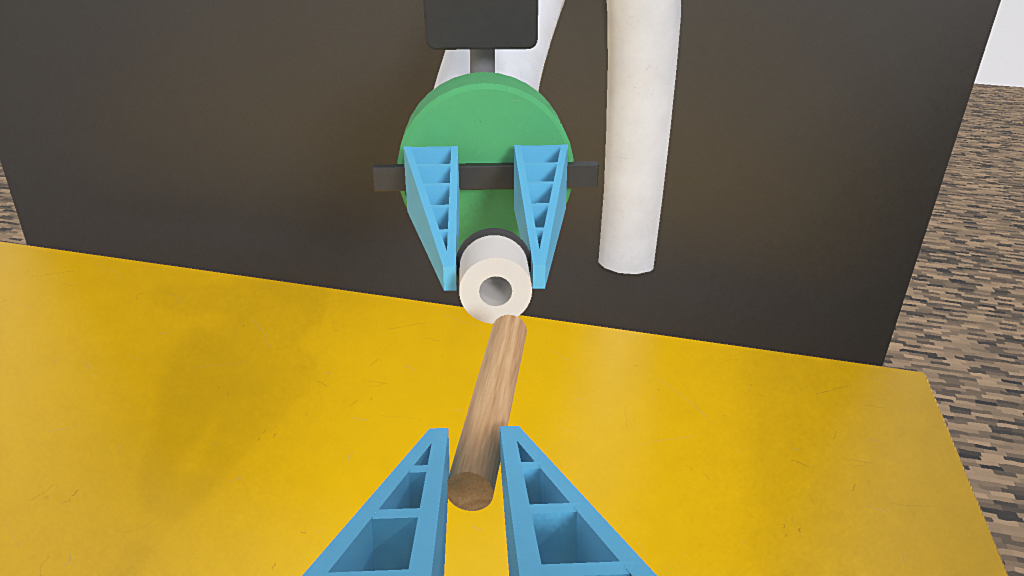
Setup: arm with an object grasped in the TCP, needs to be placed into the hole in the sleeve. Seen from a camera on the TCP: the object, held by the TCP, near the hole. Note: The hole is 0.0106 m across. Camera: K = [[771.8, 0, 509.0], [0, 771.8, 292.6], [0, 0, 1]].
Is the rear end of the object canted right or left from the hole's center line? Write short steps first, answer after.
Leading end at [509, 330]
50 mm back along its center line: [483, 433]
If it were straight, that would be at [520, 434]
The difference has a component of 36.5 px left
At about 4.43 px/mm, that's 36.5 / 4.43 = 8.2 mm
Its rear end leans asin(8.2 / 50) = 9° that way, so its leading end points right
Answer: Left
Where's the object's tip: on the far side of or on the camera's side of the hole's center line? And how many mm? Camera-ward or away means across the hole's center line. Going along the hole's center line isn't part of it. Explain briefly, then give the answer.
Leading end at [509, 330], hole at [495, 291]
Gap along the axis ≈ 28.2 mm
Pushed straight in, it lands at [505, 288]
Its miss has a component of 2.2 px towards the camera
Scale that way ≈ 2.85 px/mm
Offset = 2.2 / 2.85 = 0.8 mm
Answer: Camera's side, 0.8 mm
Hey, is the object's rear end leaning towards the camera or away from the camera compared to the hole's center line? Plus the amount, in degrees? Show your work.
Leading end at [509, 330]
50 mm back along its center line: [483, 433]
If it were straight, that would be at [520, 434]
The difference has a component of 3.1 px towards the camera
At about 3.65 px/mm, that's 3.1 / 3.65 = 0.8 mm
Its rear end leans asin(0.8 / 50) = 1° that way, so its leading end points away from the camera
Answer: Towards, 1°
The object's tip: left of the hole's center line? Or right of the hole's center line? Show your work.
Leading end at [509, 330], hole at [495, 291]
Gap along the axis ≈ 28.2 mm
Pushed straight in, it lands at [505, 288]
Its miss has a component of 9.6 px right
Scale that way ≈ 3.15 px/mm
Offset = 9.6 / 3.15 = 3.0 mm
Answer: Right
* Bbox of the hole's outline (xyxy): [479, 276, 512, 306]
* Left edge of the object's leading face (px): [492, 330]
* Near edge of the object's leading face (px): [508, 314]
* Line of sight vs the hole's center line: 25°
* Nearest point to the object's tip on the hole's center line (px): [499, 333]
